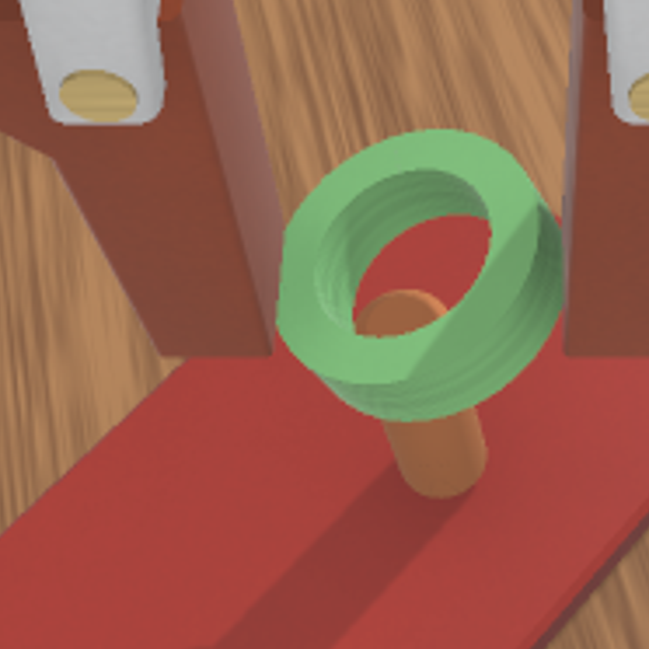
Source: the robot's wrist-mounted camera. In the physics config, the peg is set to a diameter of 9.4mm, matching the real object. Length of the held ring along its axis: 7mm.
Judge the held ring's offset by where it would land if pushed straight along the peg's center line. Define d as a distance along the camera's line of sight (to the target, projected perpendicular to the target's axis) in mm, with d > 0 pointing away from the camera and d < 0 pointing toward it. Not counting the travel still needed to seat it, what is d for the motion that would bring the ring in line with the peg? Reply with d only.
3
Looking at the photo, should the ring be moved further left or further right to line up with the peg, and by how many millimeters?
Further left, 4 mm
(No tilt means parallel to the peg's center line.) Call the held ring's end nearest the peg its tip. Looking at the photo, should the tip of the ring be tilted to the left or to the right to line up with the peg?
To the left.
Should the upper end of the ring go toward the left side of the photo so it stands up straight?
No
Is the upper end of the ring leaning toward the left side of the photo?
Yes
